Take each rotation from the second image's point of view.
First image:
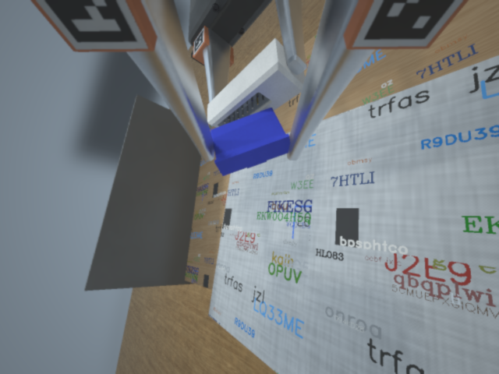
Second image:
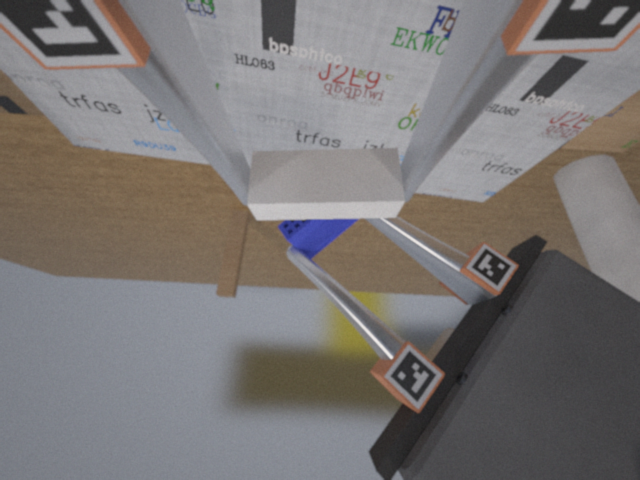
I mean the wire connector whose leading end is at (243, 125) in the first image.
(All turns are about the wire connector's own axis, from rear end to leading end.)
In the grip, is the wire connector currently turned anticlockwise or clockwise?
Clockwise
